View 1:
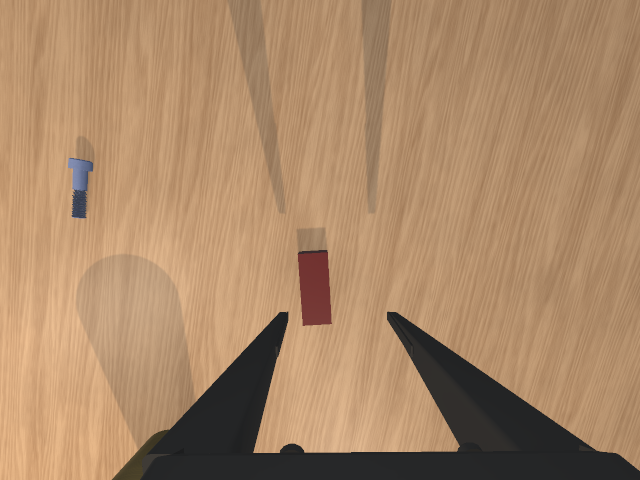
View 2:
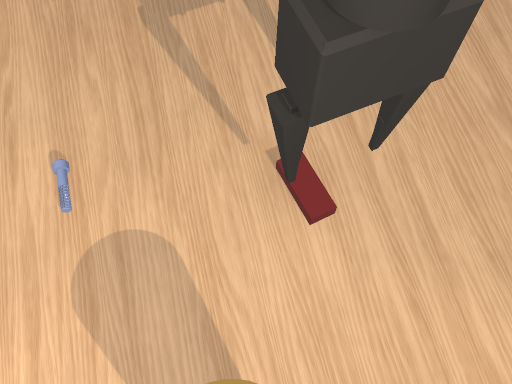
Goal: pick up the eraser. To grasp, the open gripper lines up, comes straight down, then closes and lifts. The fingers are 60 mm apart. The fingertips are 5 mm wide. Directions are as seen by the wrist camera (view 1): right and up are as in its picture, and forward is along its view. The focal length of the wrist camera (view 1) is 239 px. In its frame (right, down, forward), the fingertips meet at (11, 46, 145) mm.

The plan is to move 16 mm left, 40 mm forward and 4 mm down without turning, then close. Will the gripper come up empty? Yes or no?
No

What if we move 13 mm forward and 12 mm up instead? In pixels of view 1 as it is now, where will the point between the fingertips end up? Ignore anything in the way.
(336, 291)

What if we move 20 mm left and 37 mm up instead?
(304, 254)

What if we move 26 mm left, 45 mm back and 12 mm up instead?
(284, 320)

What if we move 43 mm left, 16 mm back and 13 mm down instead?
(260, 348)

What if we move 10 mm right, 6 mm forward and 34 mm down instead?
(353, 366)

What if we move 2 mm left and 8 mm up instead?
(335, 302)

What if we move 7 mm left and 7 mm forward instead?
(326, 312)
